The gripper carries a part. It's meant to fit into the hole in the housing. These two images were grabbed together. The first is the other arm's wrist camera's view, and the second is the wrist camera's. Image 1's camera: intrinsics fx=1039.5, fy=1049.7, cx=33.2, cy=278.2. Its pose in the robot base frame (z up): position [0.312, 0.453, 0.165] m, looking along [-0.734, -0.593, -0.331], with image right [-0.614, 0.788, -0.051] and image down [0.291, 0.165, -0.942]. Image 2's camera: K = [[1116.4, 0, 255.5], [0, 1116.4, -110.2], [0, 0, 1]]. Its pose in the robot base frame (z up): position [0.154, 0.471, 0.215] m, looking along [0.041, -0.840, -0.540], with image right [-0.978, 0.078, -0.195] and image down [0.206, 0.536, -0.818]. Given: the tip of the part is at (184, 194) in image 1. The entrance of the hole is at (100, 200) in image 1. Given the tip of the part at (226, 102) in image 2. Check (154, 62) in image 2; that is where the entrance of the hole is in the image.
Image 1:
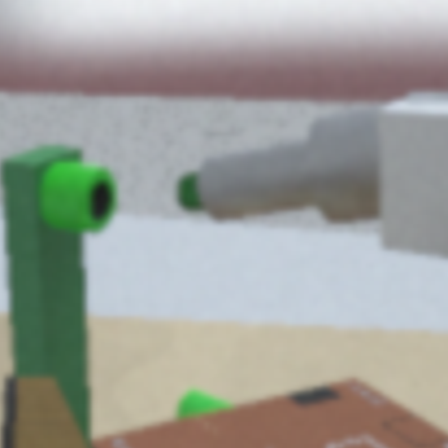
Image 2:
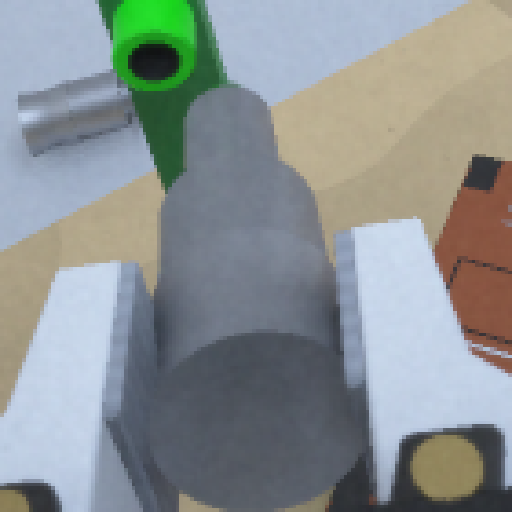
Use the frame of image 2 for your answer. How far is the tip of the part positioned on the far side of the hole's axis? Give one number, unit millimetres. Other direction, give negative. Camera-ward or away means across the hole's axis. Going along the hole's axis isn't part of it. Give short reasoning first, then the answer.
Image 2: tip at (226, 102), hole at (154, 62)
Image 1: tip at (184, 194), hole at (100, 200)
Let g be the gap along the axis, d the offset away from image 2's camera, and s the offset to the right in image 2
s ≈ 8.9 mm
In image 2 it looks 5.1 mm out along the axis: 0.66 g + 0.75 d - 0.03 s = 5.1
In image 1 it looks -3.0 mm across the axis (down is positive): 0.99 d - 0.12 s = -3.0
Solving: g = 10.3 mm, d = -2.0 mm
Answer: -2.0

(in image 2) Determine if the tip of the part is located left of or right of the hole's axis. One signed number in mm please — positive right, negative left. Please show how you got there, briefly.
Tip at (226, 102), hole at (154, 62)
Gap along the axis ≈ 10.4 mm
Pushed straight in, it lands at (221, 47)
Its miss has a component of 68.1 px right
Scale that way ≈ 7.67 px/mm
Offset = 68.1 / 7.67 = 8.9 mm
Answer: 8.9

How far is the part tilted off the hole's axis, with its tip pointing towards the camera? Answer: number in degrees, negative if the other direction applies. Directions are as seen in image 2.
-15
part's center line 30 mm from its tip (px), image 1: (363, 165)
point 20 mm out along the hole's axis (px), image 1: (209, 216)
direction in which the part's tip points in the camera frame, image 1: [-0.78, 0.09, 0.62]
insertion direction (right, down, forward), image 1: [-0.79, -0.17, 0.59]
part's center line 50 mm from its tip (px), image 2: (258, 405)
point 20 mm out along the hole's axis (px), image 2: (154, 177)
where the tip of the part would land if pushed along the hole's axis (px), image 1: (130, 186)

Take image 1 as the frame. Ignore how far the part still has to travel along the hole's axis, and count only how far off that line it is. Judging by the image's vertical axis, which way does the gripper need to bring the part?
Down

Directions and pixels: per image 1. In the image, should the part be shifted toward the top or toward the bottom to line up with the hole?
Toward the bottom

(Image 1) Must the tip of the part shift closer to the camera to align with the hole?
yes
